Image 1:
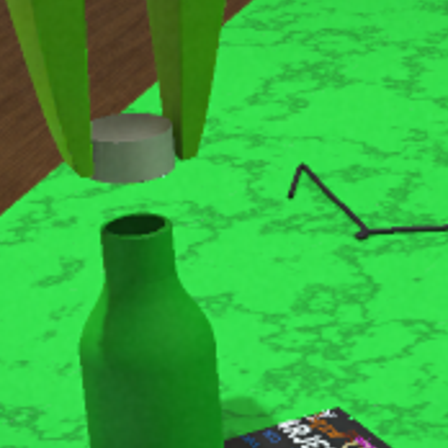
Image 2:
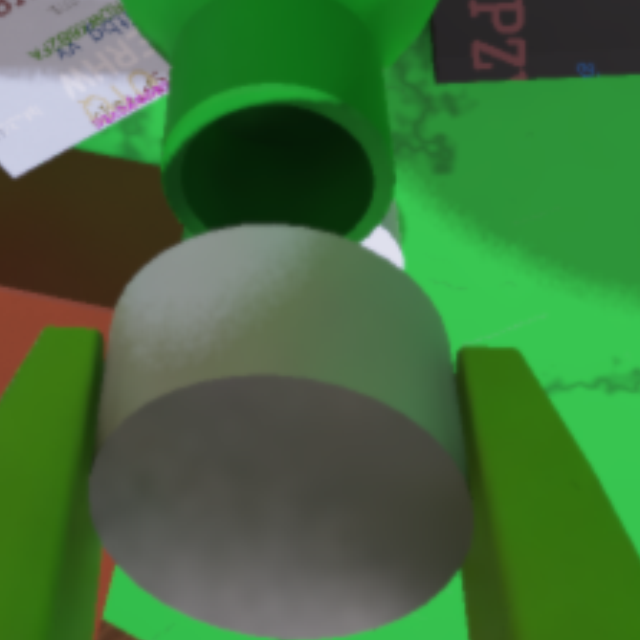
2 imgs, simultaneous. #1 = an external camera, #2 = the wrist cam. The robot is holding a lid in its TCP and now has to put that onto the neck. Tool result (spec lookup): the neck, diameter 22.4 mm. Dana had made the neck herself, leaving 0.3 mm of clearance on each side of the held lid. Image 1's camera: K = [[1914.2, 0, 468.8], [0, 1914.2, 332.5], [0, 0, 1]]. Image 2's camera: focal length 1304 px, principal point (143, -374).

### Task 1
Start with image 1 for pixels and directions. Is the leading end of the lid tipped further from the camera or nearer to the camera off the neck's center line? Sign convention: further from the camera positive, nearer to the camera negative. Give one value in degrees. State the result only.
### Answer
0

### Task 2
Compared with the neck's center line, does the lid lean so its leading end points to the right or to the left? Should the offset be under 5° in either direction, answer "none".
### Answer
none
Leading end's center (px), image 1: (130, 168)
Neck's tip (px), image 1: (135, 225)
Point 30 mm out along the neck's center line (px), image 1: (126, 133)
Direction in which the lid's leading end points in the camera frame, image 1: [0.02, 0.91, 0.42]
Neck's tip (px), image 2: (276, 181)
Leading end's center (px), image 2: (278, 351)
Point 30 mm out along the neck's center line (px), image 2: (279, 488)
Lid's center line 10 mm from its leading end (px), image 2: (278, 468)
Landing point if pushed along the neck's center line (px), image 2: (276, 181)
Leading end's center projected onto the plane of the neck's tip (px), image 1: (135, 225)
